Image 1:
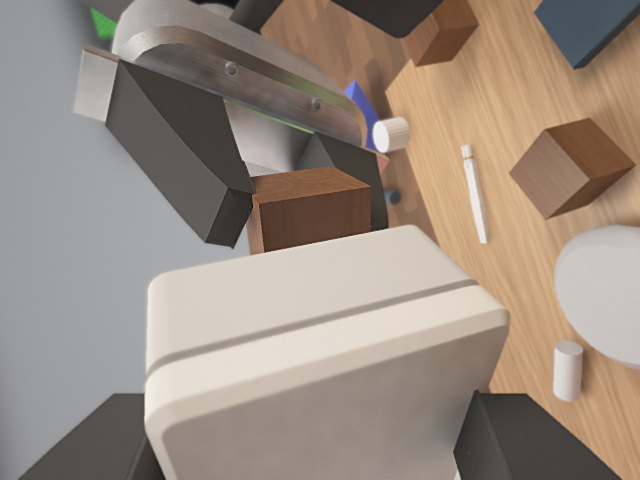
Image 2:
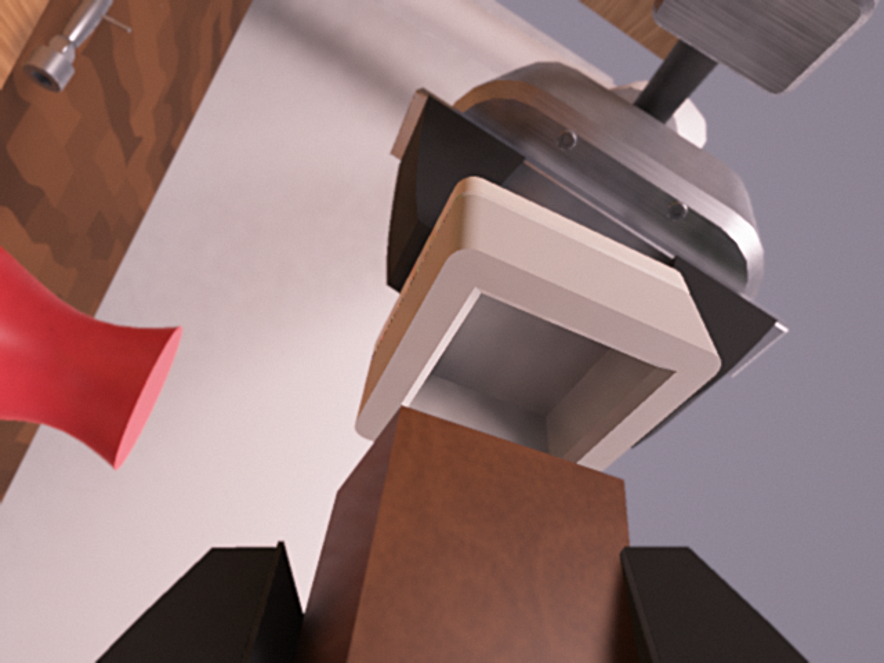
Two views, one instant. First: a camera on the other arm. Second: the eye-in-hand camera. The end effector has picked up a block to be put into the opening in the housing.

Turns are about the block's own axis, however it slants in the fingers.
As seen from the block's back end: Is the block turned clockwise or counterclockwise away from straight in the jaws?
clockwise
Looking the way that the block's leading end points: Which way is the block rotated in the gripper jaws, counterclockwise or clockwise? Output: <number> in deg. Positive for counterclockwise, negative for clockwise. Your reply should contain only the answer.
-24
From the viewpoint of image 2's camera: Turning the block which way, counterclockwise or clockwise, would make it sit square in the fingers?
counterclockwise
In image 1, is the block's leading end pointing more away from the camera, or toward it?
toward
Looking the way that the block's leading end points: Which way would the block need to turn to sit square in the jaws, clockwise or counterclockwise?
counterclockwise
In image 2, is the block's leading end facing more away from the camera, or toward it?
away
